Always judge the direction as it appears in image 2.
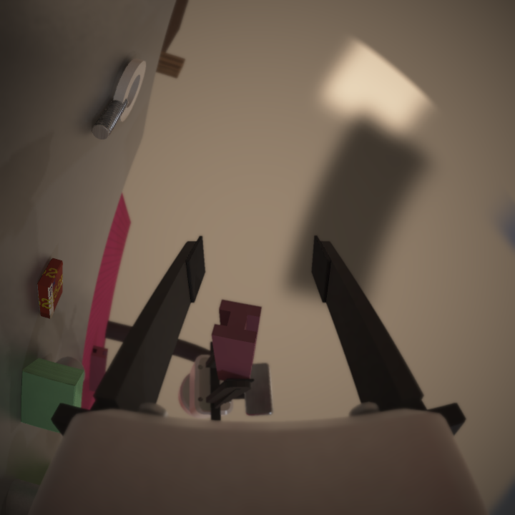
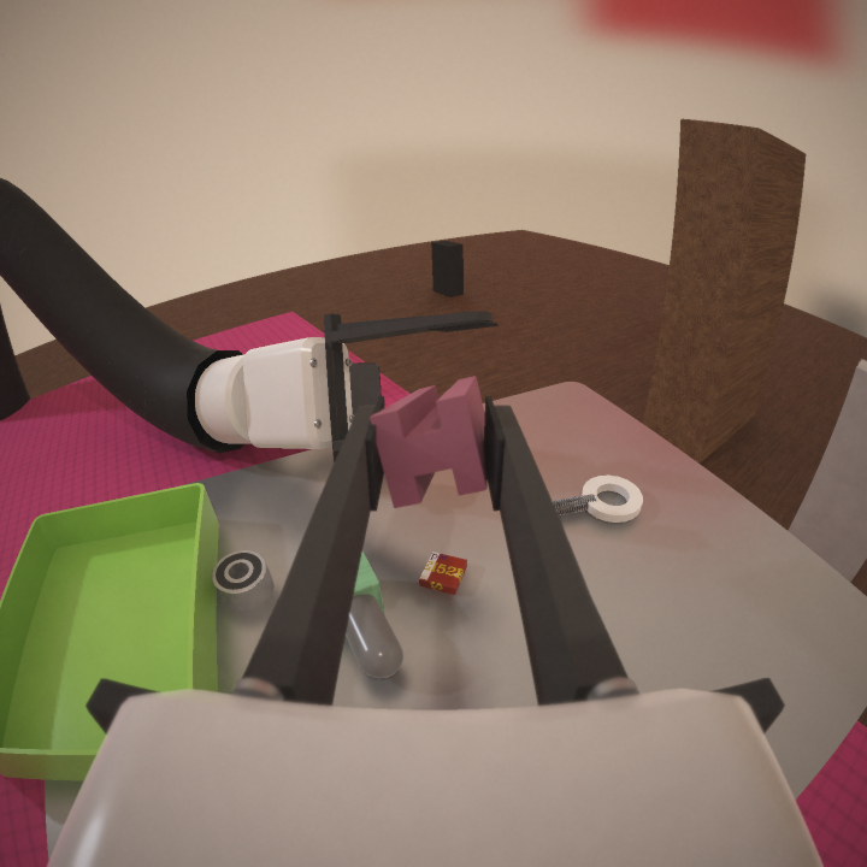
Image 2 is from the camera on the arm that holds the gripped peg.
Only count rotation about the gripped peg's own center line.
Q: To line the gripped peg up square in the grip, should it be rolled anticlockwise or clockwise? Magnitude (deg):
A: 14° clockwise

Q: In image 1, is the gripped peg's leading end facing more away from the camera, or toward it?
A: toward
